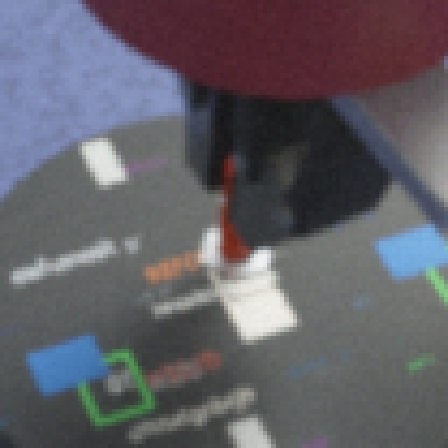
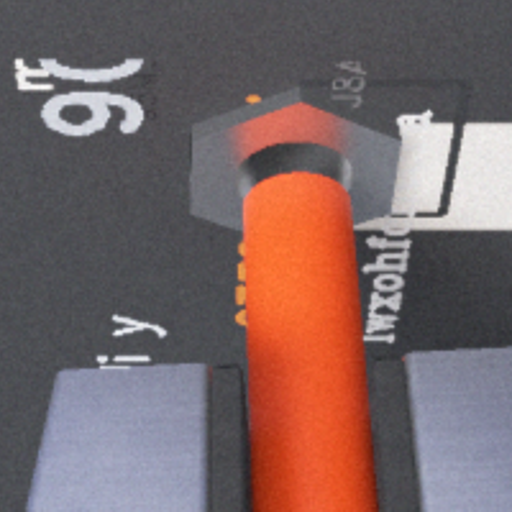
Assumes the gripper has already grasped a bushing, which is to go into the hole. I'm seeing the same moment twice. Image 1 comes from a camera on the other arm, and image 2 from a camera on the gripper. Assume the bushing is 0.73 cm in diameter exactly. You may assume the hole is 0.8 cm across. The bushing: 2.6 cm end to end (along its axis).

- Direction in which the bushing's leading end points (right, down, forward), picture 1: [-0.02, 0.56, 0.83]
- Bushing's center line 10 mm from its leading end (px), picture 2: [305, 341]
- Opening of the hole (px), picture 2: [294, 178]
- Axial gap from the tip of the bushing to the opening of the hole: 1 mm
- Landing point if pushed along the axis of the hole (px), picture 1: [232, 253]
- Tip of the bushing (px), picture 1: [233, 248]
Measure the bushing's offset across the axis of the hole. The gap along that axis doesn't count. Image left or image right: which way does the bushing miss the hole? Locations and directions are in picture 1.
Image left
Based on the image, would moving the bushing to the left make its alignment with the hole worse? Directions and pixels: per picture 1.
Yes
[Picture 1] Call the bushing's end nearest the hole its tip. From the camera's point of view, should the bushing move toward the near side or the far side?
Toward the far side.
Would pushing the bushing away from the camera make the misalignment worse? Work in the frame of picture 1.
No
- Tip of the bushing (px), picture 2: [297, 206]
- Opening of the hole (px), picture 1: [236, 250]
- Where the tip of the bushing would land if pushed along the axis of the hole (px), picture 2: [296, 188]
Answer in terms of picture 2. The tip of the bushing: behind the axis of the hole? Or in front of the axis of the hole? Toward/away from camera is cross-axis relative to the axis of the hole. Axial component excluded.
Behind
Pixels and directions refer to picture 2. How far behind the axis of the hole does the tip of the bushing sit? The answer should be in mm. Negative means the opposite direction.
1
